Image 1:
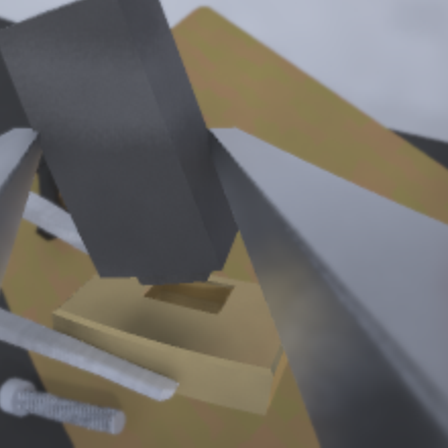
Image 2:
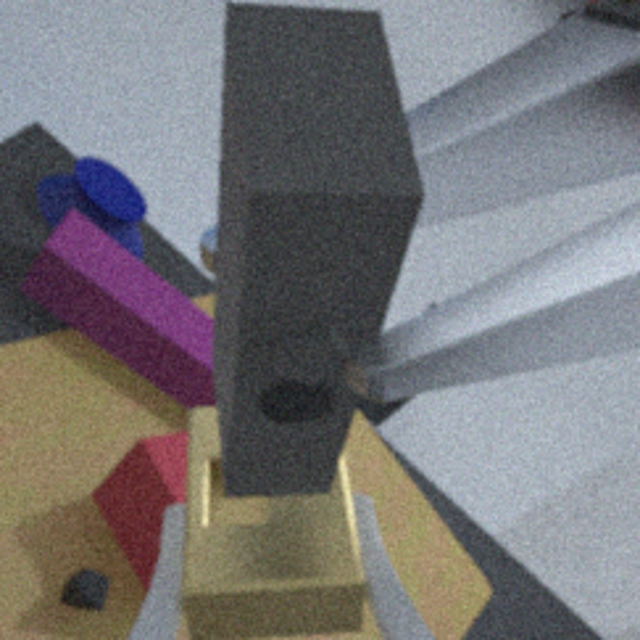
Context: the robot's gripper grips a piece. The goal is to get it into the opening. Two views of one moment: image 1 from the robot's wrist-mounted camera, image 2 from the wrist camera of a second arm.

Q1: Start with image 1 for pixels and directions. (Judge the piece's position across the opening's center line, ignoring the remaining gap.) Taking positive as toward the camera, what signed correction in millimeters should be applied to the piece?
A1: -6.2 mm
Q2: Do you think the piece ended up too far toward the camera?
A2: Yes
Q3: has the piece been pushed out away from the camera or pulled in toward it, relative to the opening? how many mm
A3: pulled in toward the camera, 6.2 mm
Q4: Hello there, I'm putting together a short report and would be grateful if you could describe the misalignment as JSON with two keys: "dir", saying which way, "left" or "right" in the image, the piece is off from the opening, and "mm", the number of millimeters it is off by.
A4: {"dir": "left", "mm": 2.2}
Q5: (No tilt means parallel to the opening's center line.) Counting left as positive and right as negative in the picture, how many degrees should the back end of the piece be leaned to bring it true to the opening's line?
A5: -20°
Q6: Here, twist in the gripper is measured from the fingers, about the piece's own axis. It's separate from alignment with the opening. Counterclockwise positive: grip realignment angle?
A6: +26°
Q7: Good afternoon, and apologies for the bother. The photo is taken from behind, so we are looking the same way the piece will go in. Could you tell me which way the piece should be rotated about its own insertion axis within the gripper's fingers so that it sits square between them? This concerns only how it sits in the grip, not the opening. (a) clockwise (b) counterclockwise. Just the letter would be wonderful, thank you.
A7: b
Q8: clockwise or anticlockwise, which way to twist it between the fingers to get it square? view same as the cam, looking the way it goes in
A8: anticlockwise
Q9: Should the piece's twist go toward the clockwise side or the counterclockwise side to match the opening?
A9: clockwise
